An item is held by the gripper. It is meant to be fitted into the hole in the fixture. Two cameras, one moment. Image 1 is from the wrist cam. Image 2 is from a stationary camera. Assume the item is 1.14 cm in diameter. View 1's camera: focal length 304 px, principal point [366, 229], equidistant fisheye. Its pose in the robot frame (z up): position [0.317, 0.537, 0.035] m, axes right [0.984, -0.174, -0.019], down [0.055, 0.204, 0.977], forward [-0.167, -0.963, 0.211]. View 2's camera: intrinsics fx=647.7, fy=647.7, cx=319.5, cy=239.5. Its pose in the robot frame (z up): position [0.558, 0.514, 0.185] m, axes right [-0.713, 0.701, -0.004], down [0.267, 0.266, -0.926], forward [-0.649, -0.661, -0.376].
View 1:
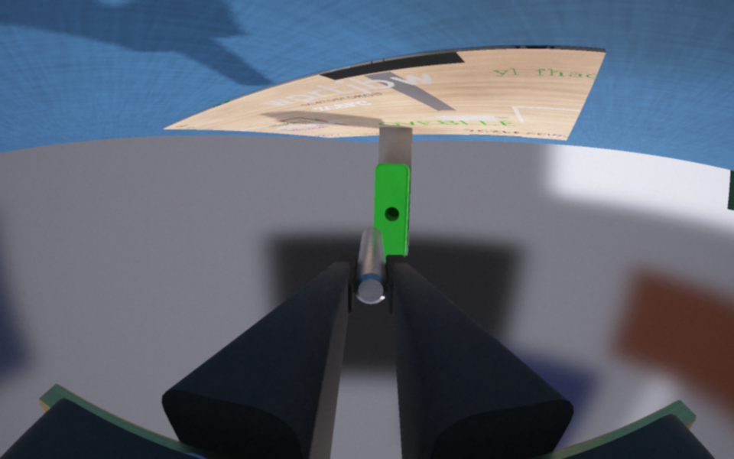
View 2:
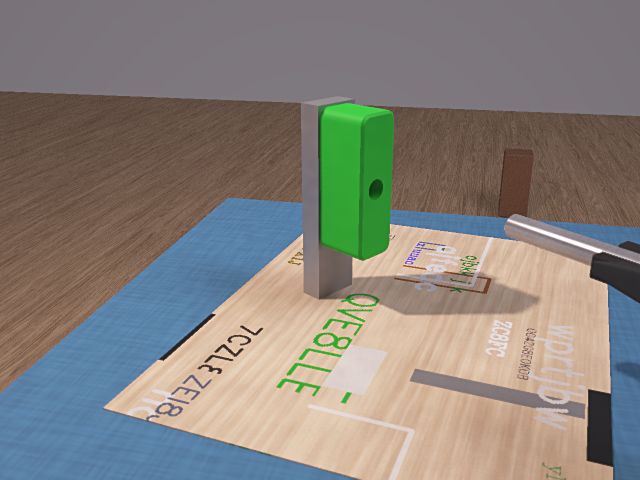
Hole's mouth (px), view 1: [391, 214]
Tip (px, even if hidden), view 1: [372, 236]
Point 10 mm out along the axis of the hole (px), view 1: [390, 216]
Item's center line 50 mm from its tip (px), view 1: [371, 265]
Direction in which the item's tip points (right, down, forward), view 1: [0.02, -0.22, 0.98]
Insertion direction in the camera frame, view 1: [0.17, -0.20, 0.96]
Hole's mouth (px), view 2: [376, 189]
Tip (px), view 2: [510, 224]
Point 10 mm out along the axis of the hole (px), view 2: [389, 193]
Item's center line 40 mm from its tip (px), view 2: [585, 250]
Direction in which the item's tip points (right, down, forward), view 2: [-0.58, -0.29, 0.76]
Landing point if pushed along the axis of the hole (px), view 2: [380, 188]
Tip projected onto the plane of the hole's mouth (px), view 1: [387, 213]

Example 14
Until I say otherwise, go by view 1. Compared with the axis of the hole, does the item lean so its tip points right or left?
Left

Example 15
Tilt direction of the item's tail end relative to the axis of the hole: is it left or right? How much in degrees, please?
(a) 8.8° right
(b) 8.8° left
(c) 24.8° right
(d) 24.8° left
a

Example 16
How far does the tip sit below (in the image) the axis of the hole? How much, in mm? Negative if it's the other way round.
0
